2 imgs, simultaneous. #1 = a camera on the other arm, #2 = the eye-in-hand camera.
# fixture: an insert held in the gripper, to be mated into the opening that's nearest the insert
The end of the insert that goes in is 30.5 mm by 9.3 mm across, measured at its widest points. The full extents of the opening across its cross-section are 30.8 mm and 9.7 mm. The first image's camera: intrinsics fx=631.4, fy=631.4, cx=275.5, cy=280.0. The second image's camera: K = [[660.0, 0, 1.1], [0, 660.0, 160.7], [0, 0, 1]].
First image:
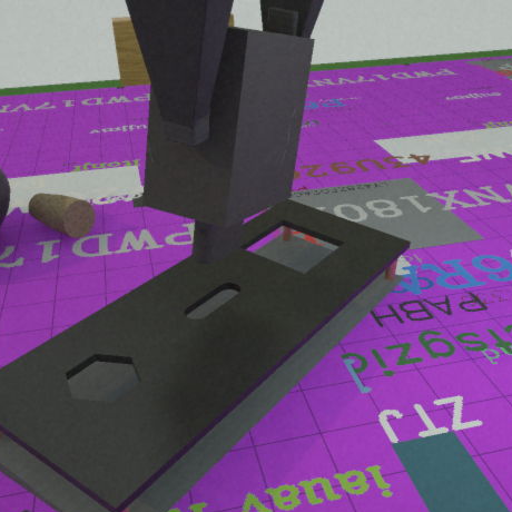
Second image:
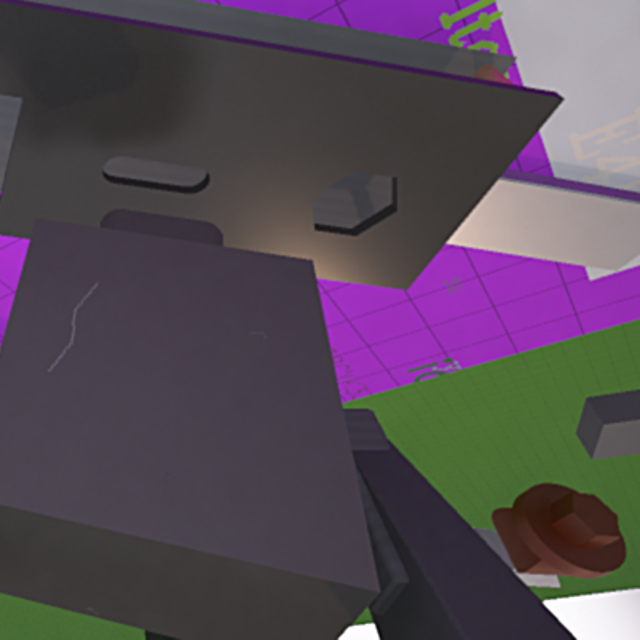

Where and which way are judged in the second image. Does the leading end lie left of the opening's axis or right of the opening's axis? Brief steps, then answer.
Leading end at (161, 228), opening at (156, 175)
Gap along the axis ≈ 21.3 mm
Pushed straight in, it lands at (147, 175)
Its miss has a component of 8.7 px left
Scale that way ≈ 3.66 px/mm
Offset = 8.7 / 3.66 = 2.4 mm
=> left
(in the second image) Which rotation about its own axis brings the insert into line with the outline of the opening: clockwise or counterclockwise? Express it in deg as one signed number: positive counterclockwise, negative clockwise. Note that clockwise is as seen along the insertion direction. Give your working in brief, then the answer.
Across its leading end, its midline runs from (104, 219) to (219, 236)
Matched to the opening, that would run from (106, 212) to (216, 243)
So it's rolled about 10° counterclockwise
=> -10
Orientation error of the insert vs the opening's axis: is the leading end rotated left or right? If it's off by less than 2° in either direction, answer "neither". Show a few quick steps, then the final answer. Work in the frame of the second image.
Leading end at (161, 228)
50 mm back along its center line: (152, 400)
If it were straight, that would be at (208, 406)
The difference has a component of 52.2 px left
At about 5.23 px/mm, that's 52.2 / 5.23 = 10.0 mm
Its tail end leans asin(10.0 / 50) = 12° that way, so its leading end points right
=> right
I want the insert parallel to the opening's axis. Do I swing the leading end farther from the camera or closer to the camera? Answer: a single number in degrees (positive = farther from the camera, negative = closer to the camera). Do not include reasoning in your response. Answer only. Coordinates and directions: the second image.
-4
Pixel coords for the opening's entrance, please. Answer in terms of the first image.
(213, 300)
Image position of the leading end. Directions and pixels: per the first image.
(216, 252)
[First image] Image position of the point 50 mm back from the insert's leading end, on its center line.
(231, 125)
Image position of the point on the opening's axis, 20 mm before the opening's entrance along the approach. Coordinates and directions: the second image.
(170, 224)
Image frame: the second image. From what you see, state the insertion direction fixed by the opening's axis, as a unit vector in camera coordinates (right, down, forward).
[0.01, -0.61, 0.79]
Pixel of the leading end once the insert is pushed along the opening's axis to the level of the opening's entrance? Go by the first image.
(216, 297)
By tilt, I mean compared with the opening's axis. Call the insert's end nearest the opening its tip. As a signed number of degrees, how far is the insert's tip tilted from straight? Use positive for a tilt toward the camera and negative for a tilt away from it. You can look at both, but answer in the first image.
+11°
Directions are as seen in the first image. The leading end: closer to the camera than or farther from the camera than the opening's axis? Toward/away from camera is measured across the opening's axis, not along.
farther
